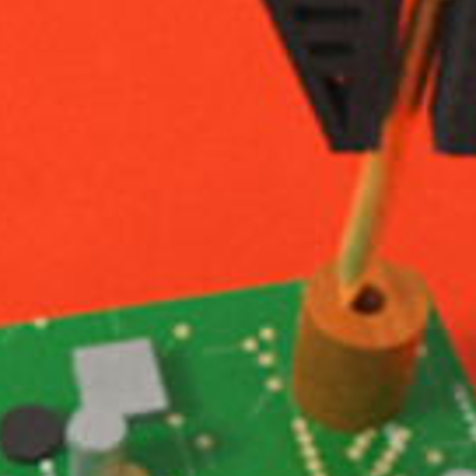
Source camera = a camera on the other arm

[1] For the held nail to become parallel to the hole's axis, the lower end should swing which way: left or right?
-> Right

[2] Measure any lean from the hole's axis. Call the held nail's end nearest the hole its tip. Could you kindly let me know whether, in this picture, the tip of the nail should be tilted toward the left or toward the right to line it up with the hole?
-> The tip should be tilted toward the right.

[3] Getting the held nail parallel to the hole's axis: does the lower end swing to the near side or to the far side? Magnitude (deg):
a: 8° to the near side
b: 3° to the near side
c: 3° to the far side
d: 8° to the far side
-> d

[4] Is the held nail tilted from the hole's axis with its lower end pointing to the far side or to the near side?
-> Near side

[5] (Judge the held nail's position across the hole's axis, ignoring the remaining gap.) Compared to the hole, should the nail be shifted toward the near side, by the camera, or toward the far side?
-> Toward the far side, 2 mm.

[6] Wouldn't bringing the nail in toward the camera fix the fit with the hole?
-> No

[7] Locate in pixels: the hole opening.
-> (366, 299)

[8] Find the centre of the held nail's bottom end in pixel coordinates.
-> (344, 306)

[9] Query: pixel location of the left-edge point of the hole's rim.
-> (345, 295)

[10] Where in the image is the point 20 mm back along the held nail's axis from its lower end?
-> (388, 146)

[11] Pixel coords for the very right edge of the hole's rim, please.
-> (386, 303)

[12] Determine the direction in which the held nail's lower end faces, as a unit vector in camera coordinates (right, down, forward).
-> [-0.17, 0.78, 0.60]

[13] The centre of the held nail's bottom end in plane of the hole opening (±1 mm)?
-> Yes

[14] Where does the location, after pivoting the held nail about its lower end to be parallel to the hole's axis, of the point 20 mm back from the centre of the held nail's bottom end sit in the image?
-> (371, 163)

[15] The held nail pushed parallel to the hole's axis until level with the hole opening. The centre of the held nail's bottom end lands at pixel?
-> (344, 307)
